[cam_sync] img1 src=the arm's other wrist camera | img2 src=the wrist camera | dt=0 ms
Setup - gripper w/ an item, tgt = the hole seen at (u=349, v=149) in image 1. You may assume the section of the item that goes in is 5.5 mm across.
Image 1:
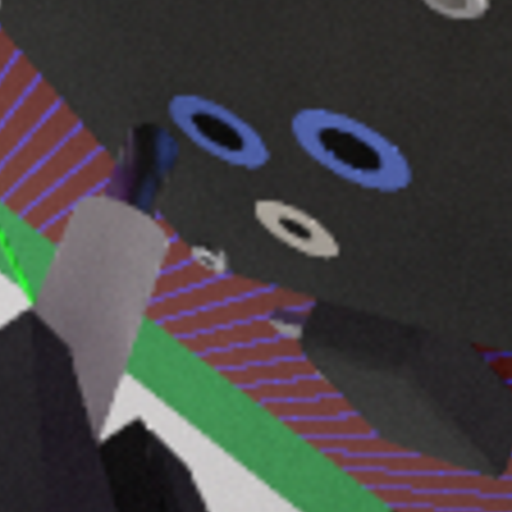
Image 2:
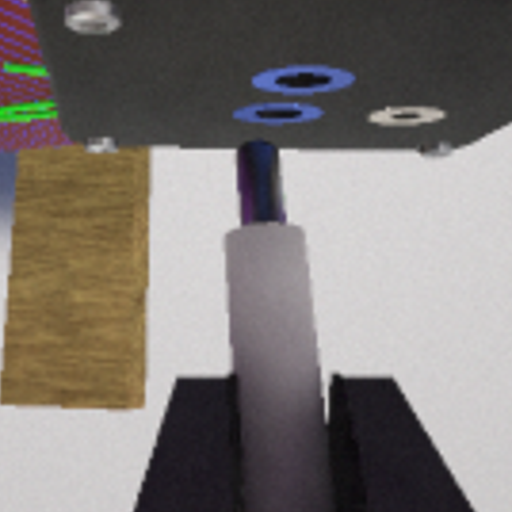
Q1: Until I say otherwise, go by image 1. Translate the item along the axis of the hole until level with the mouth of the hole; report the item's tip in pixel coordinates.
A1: (169, 114)
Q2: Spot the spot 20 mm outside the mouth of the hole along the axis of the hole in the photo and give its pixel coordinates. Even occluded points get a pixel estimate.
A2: (252, 344)
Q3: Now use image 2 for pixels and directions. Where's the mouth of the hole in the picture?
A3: (303, 80)
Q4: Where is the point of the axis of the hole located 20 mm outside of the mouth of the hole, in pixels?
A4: (312, 285)
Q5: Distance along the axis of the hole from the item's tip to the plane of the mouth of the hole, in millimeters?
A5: 2.9 mm
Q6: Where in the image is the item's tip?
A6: (256, 146)
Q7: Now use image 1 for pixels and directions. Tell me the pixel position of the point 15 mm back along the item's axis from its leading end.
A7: (107, 261)
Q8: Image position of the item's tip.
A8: (156, 135)
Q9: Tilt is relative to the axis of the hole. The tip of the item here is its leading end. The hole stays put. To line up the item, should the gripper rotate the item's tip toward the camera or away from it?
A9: Rotate the tip 7° toward the camera.
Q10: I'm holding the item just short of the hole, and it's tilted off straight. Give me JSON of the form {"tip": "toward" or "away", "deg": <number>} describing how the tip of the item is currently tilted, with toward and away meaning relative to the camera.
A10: {"tip": "away", "deg": 7}
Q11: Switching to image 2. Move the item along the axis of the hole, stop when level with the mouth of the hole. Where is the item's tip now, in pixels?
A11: (256, 122)
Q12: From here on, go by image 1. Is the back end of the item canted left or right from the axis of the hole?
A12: right
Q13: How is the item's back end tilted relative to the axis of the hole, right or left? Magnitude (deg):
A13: 9 deg right
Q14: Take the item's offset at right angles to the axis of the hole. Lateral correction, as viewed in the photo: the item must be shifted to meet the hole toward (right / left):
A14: Right
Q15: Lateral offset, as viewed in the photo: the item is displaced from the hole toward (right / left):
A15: Left
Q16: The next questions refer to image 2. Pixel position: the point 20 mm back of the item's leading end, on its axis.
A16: (271, 316)
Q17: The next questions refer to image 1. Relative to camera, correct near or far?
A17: Near
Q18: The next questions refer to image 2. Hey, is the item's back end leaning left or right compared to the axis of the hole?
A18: right
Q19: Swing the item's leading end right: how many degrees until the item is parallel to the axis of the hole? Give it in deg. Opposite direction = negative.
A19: 4
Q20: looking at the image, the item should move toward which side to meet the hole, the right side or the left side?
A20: the right side
